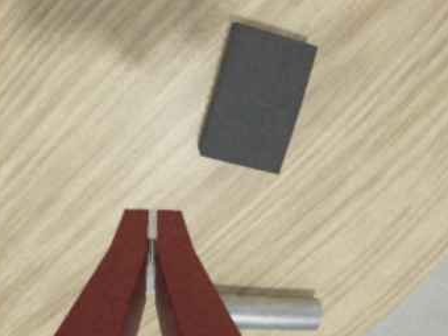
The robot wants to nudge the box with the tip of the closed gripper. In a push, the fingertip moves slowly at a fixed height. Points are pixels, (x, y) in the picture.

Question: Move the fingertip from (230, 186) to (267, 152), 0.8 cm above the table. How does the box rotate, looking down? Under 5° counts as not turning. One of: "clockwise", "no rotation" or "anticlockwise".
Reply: anticlockwise
